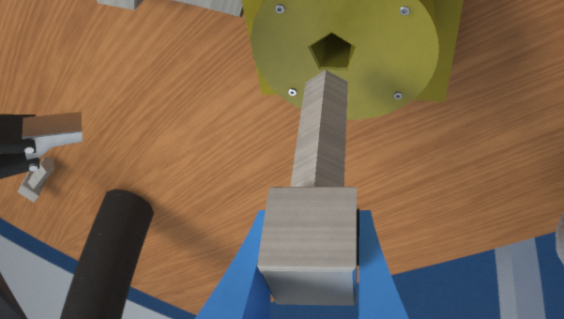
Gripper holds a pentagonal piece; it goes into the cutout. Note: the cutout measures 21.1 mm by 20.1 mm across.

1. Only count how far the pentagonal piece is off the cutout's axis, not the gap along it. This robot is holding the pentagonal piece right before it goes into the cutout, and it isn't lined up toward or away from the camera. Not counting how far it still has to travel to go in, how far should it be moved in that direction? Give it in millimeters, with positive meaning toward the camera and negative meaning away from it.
+4.0 mm
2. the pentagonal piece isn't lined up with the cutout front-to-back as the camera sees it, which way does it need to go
forward, toward the camera
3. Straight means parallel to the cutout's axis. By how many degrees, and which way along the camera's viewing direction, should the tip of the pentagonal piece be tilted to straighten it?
2.2° toward the camera
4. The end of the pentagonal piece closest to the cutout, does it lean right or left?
It leans left.
